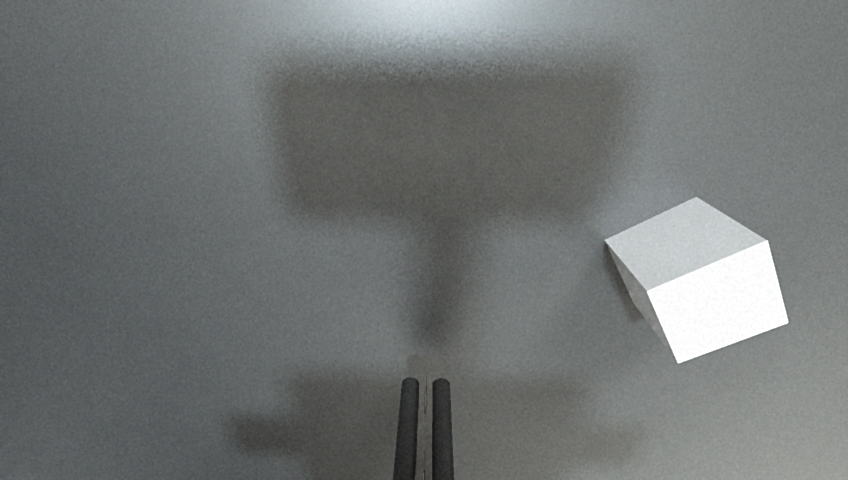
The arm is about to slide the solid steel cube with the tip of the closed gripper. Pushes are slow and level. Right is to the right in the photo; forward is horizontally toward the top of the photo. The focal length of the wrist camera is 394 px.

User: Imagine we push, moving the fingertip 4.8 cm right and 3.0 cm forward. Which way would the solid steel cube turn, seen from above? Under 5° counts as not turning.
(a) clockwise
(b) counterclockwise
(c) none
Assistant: c
